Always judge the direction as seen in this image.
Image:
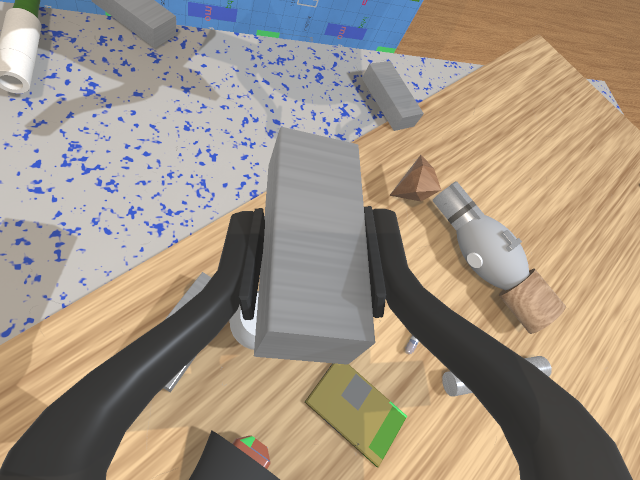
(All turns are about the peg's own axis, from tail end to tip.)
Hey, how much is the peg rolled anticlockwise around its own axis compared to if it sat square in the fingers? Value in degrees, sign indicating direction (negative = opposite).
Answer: -18
